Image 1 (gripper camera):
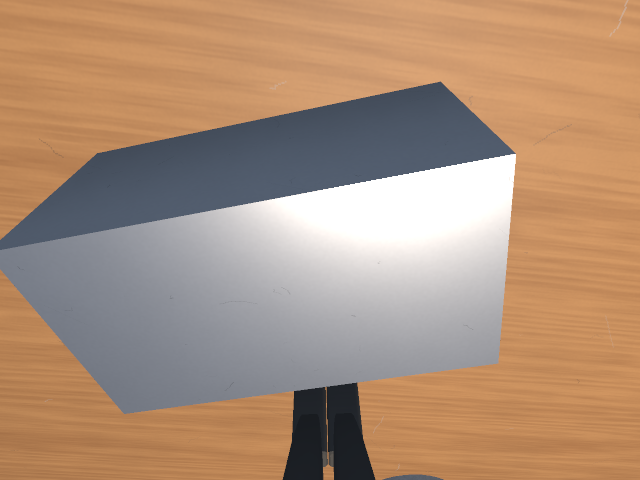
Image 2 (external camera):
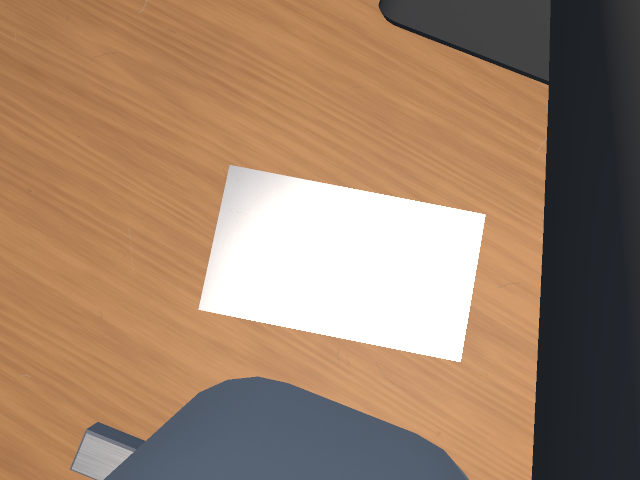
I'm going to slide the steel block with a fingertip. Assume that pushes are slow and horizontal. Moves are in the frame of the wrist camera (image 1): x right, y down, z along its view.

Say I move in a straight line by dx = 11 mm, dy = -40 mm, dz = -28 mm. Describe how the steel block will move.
It slides, and turns counterclockwise by about 20° (seen from above).

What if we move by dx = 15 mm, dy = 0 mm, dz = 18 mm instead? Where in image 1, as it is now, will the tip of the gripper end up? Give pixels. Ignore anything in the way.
[364, 366]
